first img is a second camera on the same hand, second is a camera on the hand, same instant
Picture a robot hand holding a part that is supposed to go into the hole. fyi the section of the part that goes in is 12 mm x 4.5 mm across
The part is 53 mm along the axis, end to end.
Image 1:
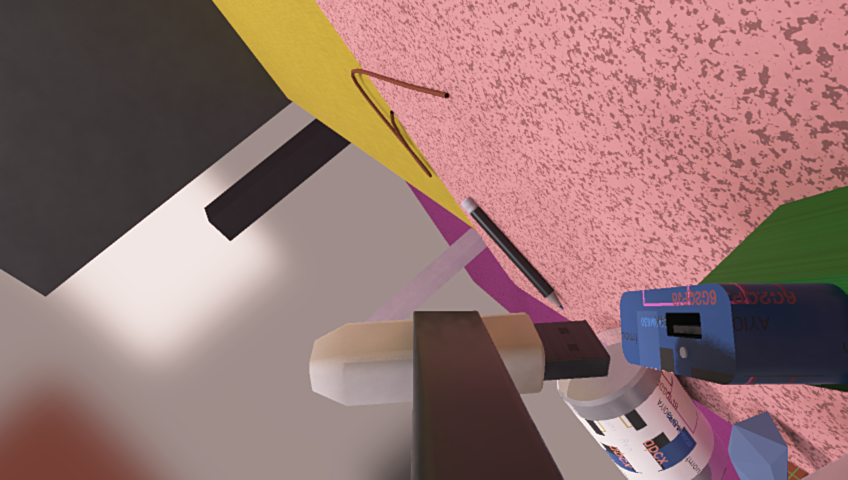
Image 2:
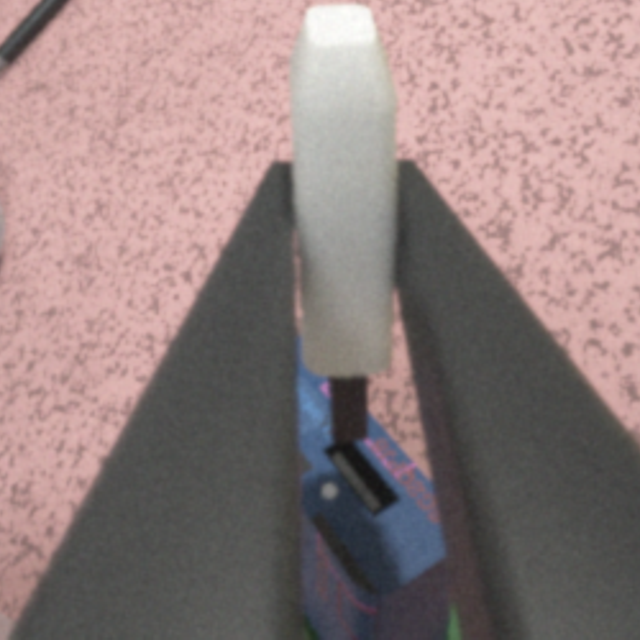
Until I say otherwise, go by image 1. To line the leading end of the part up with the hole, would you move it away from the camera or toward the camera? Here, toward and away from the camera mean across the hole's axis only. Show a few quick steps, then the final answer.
Image 1: leading end at (597, 346), hole at (682, 325)
Image 2: leading end at (346, 400), hole at (360, 473)
Let g be the gap along the axis, d the offset away from image 1's camera, and s the offset downward in image 1
s ≈ 4.0 mm
In image 1 it looks 14.6 mm out along the axis: 0.88 g + 0.48 d - 0.01 s = 14.6
In image 2 it looks -2.2 mm across the axis (right is positive): -0.67 d - 0.74 s = -2.2
Solving: g = 17.3 mm, d = -1.1 mm
So: Away
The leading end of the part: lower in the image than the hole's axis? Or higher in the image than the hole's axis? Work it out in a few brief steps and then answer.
Leading end at (597, 346), hole at (682, 325)
Gap along the axis ≈ 17.4 mm
Pushed straight in, it lands at (687, 346)
Its miss has a component of 21.5 px down in the image
Scale that way ≈ 5.36 px/mm
Offset = 21.5 / 5.36 = 4.0 mm
So: Lower
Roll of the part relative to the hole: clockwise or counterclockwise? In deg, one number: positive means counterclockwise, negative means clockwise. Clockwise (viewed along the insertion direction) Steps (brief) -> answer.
Across its leading end, its midline runs from (595, 356) to (598, 336)
Matched to the hole, that would run from (598, 359) to (595, 334)
So it's rolled about 32° clockwise
So: -32
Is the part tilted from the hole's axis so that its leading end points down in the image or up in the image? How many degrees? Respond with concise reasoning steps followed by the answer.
Leading end at (597, 346)
50 mm back along its center line: (330, 364)
If it were straight, that would be at (330, 348)
The difference has a component of 15.8 px down in the image
At about 5.55 px/mm, that's 15.8 / 5.55 = 2.8 mm
Its rear end leans asin(2.8 / 50) = 3° that way, so its leading end points up in the image
So: 3° up
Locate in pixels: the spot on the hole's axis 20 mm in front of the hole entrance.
(579, 325)
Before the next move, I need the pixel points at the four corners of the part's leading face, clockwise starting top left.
(586, 319), (611, 356), (608, 377), (584, 338)
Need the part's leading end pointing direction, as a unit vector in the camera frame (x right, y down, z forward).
[1.00, -0.05, 0.04]
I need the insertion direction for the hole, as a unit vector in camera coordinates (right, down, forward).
[1.00, 0.00, 0.03]
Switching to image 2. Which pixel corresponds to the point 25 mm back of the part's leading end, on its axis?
(343, 245)
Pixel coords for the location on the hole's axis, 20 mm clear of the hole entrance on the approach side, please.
(366, 365)
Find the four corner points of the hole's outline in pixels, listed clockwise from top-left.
(321, 449), (348, 433), (402, 499), (373, 518)
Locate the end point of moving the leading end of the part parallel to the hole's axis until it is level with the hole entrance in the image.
(342, 495)
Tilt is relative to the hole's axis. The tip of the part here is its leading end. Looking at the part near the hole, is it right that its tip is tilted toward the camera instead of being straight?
No
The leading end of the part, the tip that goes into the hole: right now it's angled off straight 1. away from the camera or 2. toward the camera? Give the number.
1
